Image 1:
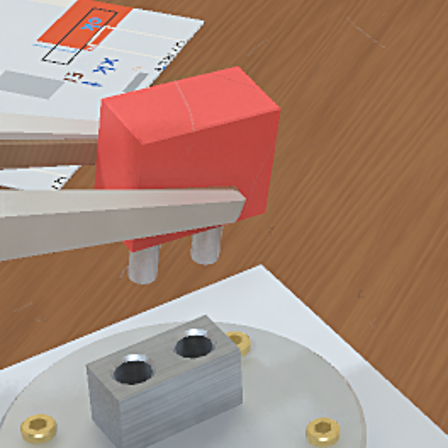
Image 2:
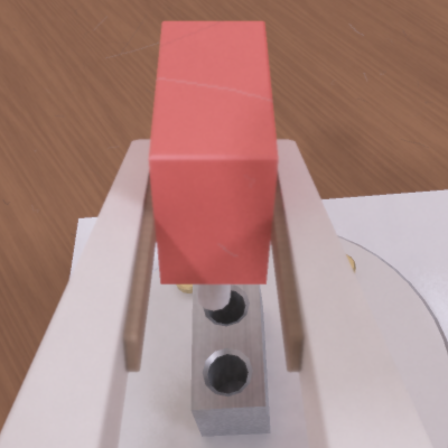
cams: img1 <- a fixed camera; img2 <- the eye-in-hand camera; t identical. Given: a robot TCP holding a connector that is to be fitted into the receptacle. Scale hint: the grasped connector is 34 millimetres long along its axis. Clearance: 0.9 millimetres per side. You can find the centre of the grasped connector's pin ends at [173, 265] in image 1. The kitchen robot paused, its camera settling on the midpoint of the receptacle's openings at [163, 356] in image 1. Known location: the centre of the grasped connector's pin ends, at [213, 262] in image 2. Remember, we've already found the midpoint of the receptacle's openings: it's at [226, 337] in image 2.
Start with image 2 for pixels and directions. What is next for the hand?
Swing the connector's tail end 8° left and 4° toward the camera, pivoting on its bottom. Shift the connector 0.7 mm left and 3.1 mm toward the camera. Then push it straight in.
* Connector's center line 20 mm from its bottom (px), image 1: [184, 171]
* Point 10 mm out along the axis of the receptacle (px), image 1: [160, 311]
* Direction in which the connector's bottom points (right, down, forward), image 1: [-0.21, 0.79, 0.58]
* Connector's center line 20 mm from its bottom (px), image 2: [213, 167]
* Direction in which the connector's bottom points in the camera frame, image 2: [0.00, 0.71, 0.71]
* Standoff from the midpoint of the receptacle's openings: 18.5 mm
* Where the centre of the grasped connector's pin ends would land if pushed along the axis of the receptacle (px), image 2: [226, 319]
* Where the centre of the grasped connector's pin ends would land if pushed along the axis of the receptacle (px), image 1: [180, 349]
